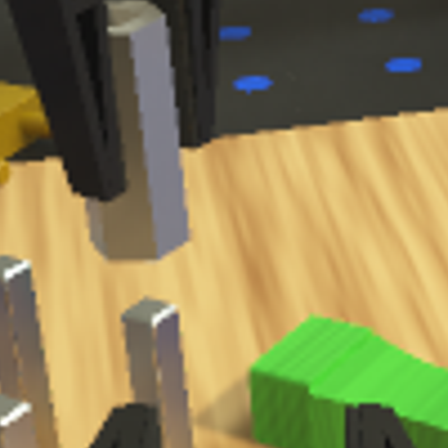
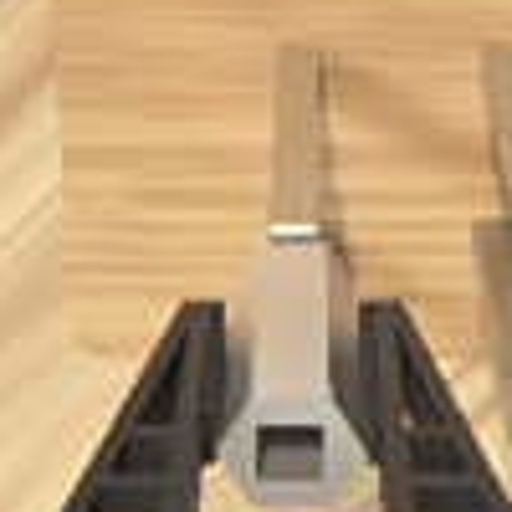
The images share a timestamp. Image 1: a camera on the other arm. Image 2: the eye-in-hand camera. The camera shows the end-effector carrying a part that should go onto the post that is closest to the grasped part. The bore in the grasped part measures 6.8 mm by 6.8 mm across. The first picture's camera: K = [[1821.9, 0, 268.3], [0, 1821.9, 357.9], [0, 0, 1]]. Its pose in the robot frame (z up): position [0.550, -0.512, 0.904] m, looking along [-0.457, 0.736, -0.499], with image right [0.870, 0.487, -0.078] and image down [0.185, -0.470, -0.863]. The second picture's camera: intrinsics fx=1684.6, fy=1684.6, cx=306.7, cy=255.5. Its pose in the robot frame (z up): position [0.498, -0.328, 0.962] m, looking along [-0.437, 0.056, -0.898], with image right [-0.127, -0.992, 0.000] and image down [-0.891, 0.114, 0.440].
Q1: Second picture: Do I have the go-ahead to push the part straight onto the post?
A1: Yes. It's lined up and straight, so slide it straight on.
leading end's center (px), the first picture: [140, 242]
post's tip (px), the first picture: [148, 307]
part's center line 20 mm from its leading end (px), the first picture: [124, 116]
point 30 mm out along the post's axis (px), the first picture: [125, 123]
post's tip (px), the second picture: [294, 251]
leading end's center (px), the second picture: [293, 292]
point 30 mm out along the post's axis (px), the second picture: [292, 373]
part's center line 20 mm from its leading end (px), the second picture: [292, 378]
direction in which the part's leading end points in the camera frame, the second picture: [0.00, -0.44, 0.90]
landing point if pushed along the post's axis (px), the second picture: [294, 251]
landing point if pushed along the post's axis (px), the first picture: [148, 307]

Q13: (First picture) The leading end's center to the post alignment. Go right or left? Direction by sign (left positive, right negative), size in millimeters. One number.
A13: 0.0
